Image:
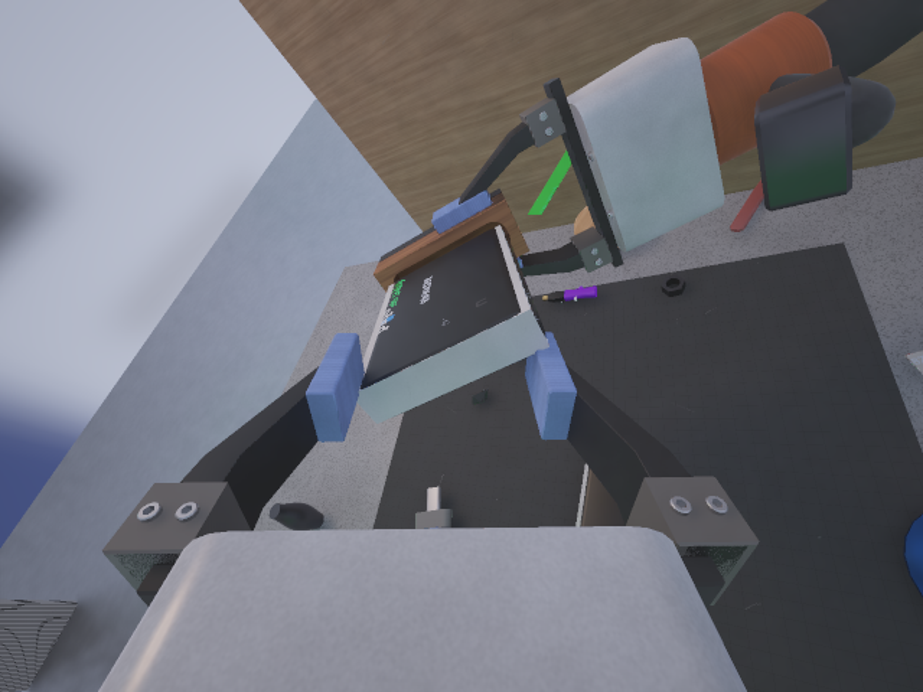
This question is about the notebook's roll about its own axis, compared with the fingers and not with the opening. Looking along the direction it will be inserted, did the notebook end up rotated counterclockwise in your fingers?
Yes
